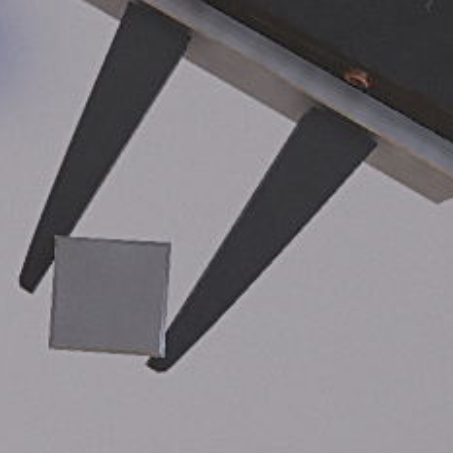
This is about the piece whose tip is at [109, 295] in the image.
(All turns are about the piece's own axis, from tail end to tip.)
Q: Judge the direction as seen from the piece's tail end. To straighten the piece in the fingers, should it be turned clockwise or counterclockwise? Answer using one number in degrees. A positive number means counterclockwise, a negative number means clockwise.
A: +28
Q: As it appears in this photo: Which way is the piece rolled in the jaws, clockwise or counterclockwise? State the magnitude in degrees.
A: counterclockwise, 28°
